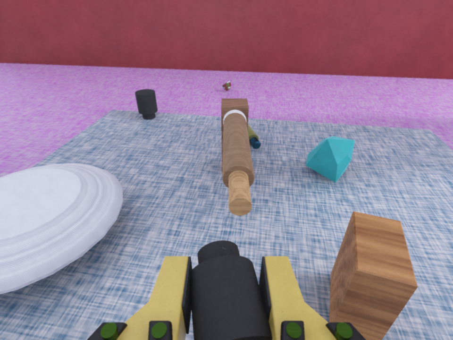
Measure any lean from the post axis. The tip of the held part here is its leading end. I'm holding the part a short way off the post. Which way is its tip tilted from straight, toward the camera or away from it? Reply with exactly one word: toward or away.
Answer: toward
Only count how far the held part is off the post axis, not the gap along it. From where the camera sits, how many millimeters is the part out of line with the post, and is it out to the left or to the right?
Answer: 11.0 mm, to the left
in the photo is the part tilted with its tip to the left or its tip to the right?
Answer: left
